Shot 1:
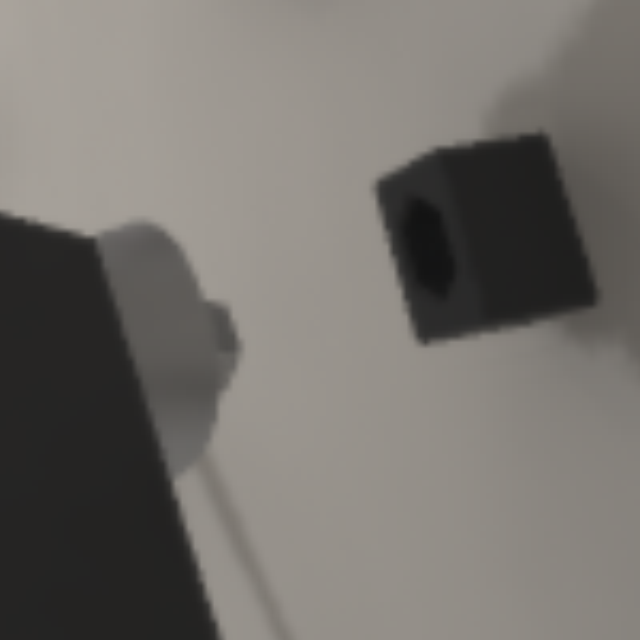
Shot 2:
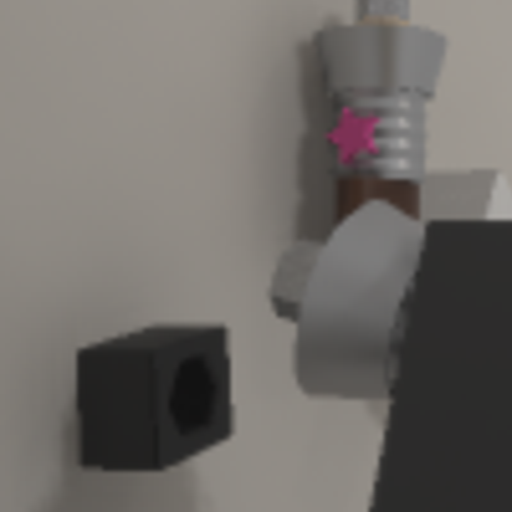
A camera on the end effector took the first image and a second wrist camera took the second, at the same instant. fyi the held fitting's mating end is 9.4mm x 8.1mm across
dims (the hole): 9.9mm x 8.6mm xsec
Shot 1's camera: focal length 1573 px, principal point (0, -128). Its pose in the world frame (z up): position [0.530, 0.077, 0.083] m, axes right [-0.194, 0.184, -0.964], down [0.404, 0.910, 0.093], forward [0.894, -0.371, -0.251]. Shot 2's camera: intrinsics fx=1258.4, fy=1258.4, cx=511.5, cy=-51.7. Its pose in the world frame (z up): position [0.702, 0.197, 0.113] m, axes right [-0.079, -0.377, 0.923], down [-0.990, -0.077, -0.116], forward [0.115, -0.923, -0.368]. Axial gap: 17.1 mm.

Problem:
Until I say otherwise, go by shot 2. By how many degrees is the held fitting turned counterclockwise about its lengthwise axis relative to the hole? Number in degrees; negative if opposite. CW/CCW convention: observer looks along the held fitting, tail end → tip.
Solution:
15
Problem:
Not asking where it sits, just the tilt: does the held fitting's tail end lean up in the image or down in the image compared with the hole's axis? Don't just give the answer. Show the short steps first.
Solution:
Tip at (288, 276)
10 mm back along its center line: (362, 300)
If it were straight, that would be at (361, 274)
The difference has a component of 25.1 px down in the image
At about 8.89 px/mm, that's 25.1 / 8.89 = 2.8 mm
Its tail end leans asin(2.8 / 10) = 16° that way, so its tip points up in the image
=> Down
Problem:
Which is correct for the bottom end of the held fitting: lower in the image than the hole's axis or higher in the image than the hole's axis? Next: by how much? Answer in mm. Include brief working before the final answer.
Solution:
Tip at (288, 276), hole at (195, 395)
Gap along the axis ≈ 17.1 mm
Pushed straight in, it lands at (170, 279)
Its miss has a component of 116.4 px up in the image
Scale that way ≈ 8.39 px/mm
Offset = 116.4 / 8.39 = 13.9 mm
=> Higher, 13.9 mm
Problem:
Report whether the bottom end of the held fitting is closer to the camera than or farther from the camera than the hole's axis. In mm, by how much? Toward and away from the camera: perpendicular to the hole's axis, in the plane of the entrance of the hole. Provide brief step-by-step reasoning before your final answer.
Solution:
Shot 2: tip at (288, 276), hole at (195, 395)
Shot 1: tip at (213, 344), hole at (424, 249)
Let g be the gap along the axis, d the offset away from shot 2's camera, and s the offset downward in shot 2
s ≈ -13.9 mm
In shot 2 it looks 9.5 mm out along the axis: 0.81 g + 0.59 d + 0.03 s = 9.5
In shot 1 it looks 5.5 mm across the axis (down is positive): -1.0 d + 0.09 s = 5.5
Solving: g = 17.2 mm, d = -6.8 mm
=> Closer, 6.8 mm
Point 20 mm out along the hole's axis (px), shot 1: (225, 283)
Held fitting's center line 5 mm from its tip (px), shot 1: (171, 347)
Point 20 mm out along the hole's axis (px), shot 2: (333, 397)
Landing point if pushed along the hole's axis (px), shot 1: (371, 315)
